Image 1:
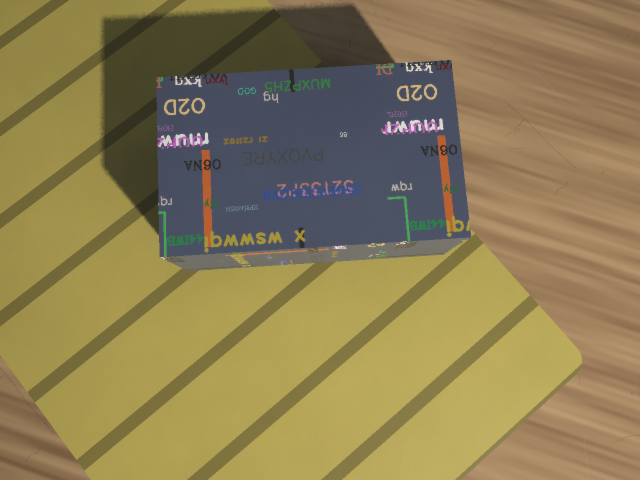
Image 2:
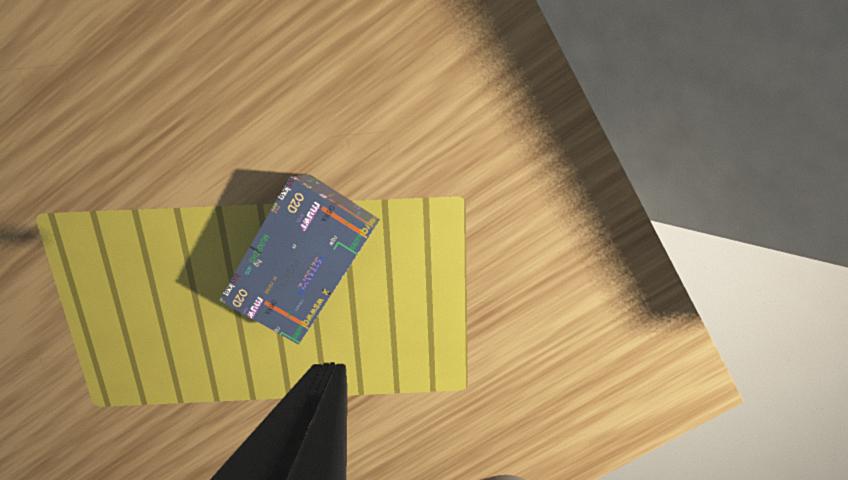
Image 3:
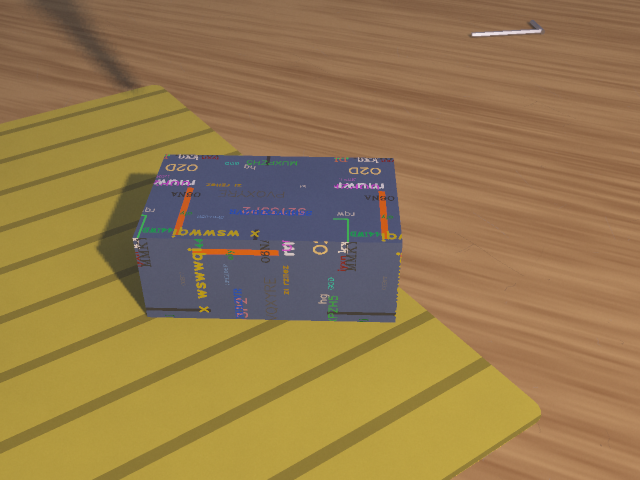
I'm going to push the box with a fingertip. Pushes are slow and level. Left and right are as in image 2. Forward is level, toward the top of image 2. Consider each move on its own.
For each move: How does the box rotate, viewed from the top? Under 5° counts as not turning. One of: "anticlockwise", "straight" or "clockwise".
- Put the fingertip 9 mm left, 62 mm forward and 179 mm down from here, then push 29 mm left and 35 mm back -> straight
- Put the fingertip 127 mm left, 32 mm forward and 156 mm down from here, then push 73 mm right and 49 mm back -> straight
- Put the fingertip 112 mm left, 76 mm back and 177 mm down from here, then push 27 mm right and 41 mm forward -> straight
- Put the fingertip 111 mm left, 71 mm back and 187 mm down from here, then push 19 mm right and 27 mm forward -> straight
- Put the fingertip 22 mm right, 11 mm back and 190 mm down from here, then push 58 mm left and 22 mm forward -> anticlockwise
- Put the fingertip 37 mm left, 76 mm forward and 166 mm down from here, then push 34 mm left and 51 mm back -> anticlockwise
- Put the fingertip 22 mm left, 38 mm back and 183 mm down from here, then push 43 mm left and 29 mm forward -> straight
